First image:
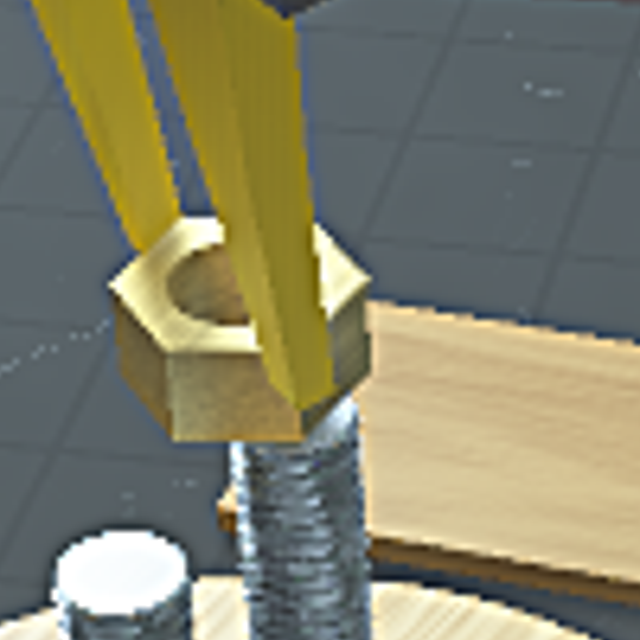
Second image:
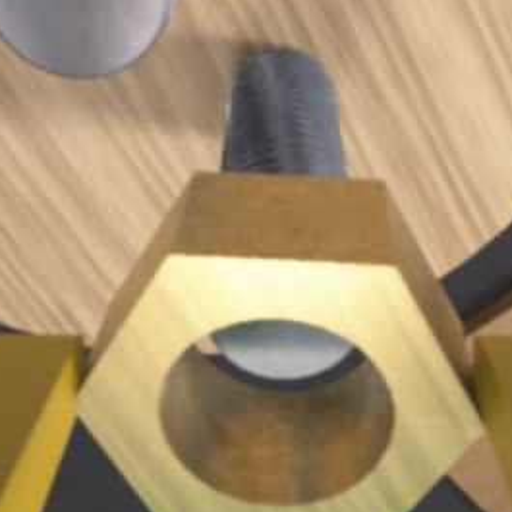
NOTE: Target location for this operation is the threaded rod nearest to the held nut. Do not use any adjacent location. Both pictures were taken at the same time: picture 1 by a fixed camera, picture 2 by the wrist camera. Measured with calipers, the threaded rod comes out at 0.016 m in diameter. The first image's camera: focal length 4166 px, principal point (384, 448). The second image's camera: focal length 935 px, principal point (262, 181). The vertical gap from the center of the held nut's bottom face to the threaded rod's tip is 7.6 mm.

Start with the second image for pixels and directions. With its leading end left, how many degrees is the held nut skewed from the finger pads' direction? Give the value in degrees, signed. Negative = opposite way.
-3

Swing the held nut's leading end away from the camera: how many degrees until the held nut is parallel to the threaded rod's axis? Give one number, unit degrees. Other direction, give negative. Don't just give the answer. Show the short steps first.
If it were straight, the held nut would be seen about 35° from end-on
It's seen about 33° from end-on
Its tail end leans 35 - 33 = 2° towards the camera, so its leading end points away from the camera
Answer: -2

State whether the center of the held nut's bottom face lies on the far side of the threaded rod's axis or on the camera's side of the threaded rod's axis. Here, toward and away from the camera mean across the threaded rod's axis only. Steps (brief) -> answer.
The second image: leading end at (283, 311), threaded rod at (284, 316)
The first image: leading end at (245, 375), threaded rod at (293, 411)
Let g be the gap along the axis, d the offset away from the second image's camera, and s the offset to the right in the second image
s ≈ -0.1 mm
In the second image it looks -0.5 mm out along the axis: 0.57 g + 0.82 d = -0.5
In the first image it looks 4.7 mm out along the axis: 0.82 g + 0.26 d + 0.51 s = 4.7
Solving: g = 7.7 mm, d = -5.9 mm
Answer: camera's side
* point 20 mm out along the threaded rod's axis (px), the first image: (282, 270)
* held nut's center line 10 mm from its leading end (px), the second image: (278, 385)
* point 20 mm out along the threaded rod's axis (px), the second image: (286, 470)
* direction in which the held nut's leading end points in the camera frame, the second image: [0.06, -0.43, 0.90]
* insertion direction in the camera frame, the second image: [0.01, -0.45, 0.89]
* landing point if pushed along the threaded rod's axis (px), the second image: (283, 263)
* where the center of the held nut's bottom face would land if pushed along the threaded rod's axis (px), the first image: (250, 427)

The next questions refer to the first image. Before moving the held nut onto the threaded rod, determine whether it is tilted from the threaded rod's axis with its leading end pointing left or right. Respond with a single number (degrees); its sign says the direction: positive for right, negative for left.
0

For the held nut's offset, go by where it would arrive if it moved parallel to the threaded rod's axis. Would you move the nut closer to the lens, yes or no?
No

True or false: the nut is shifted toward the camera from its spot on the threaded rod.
True
